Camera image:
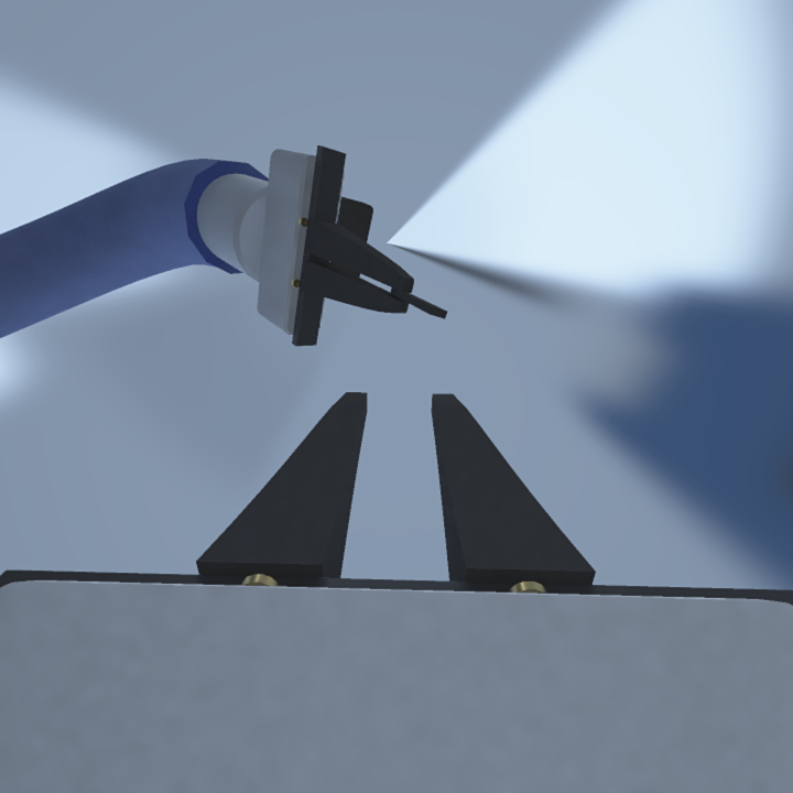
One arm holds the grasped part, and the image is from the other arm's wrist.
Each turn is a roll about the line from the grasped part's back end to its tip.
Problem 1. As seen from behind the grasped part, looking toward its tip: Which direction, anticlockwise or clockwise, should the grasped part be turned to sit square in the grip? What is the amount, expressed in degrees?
7 degrees clockwise
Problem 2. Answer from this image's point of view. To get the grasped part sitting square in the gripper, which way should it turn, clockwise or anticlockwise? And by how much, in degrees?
7 degrees anticlockwise
